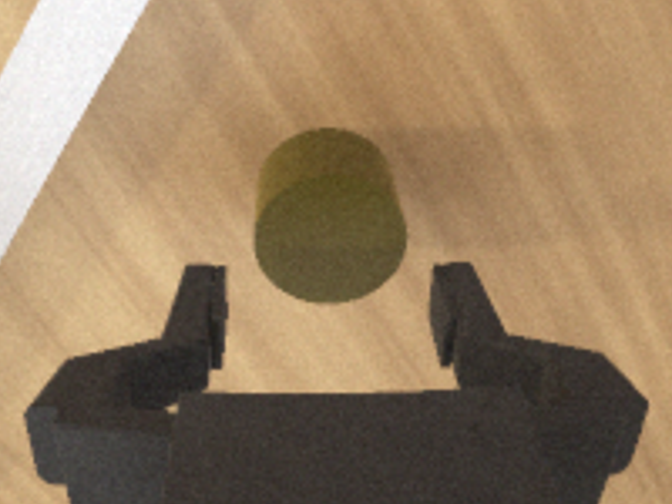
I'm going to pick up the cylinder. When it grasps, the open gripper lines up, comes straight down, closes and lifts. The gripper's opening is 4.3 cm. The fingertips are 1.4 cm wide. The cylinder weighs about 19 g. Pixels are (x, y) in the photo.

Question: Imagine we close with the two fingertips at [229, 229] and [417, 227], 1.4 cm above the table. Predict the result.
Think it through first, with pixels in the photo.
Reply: Way in: clear.
The fingers overlap it by 1.0 cm from their tips.
Width at the pads: 3.2 cm
Once gripped, the pads press on it head-on.
Weight: about 19 g
Center of mass: [328, 215], 0.3 cm horizontally from the middle of where it's gripped
The pads can hold that.
Answer: It's held firmly, and lifts cleanly.
